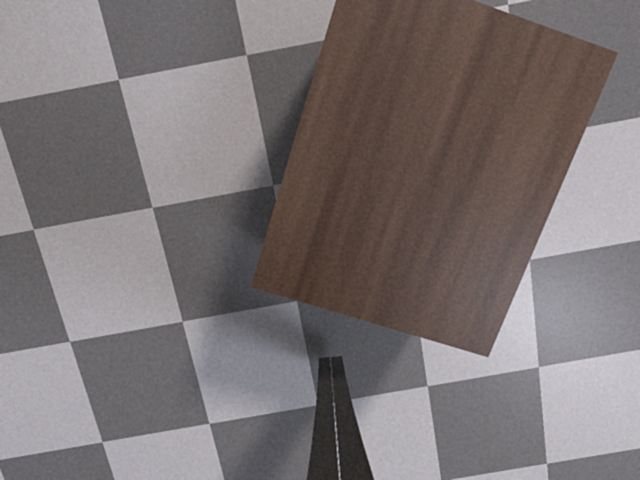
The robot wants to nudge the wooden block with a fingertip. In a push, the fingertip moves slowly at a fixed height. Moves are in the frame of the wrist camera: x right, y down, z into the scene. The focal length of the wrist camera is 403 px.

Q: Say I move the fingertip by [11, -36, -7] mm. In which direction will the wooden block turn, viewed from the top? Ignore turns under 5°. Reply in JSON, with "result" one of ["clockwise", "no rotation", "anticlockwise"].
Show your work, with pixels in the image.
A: The push goes from [330, 365] to [366, 253].
In the image, it goes mostly up.
The center of mass is at [404, 172]. Projected to the push's height, it's at [393, 171].
The push's line passes through the center of mass.
Pushing up, through the center of mass, slides it with almost no turn.
Answer: {"result": "no rotation"}

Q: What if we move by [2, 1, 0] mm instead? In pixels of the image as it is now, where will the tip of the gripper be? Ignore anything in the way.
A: [338, 369]
